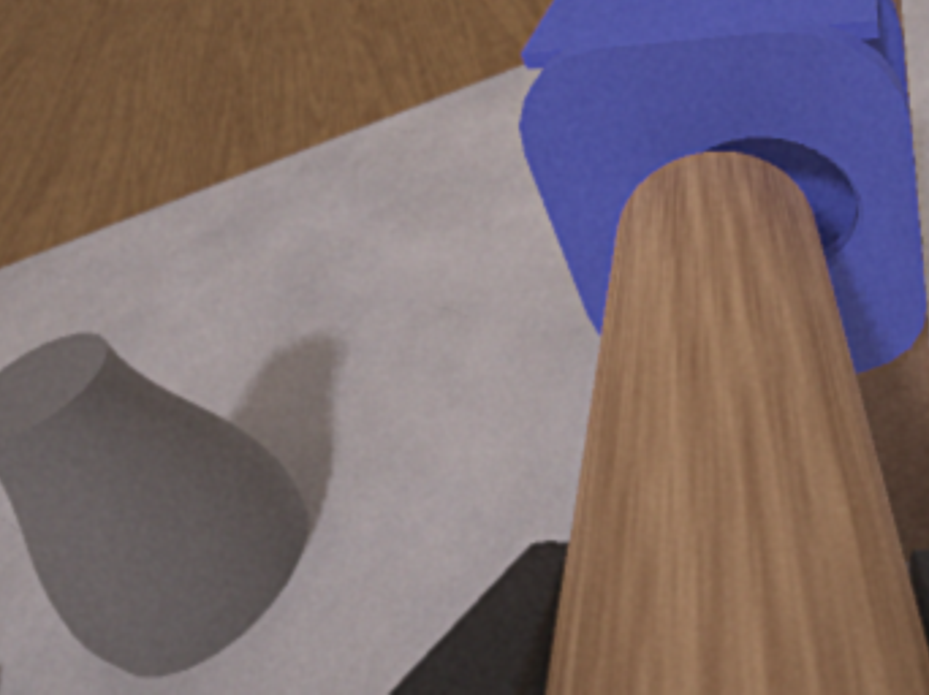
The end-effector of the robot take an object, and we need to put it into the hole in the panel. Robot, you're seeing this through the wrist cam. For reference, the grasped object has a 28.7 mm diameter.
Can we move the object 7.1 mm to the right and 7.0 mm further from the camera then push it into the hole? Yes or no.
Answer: No. Tilt the object's tail end 8° to the left and 14° further from the camera, pivoting on its tip. Then make that move, and push it straight in.
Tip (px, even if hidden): (716, 233)
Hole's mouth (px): (766, 213)
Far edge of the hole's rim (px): (755, 275)
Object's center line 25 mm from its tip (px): (722, 347)
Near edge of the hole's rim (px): (778, 143)
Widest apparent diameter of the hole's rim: 181 px
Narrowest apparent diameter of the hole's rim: 134 px
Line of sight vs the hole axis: 43°
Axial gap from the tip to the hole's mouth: 13.3 mm
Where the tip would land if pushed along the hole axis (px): (728, 174)
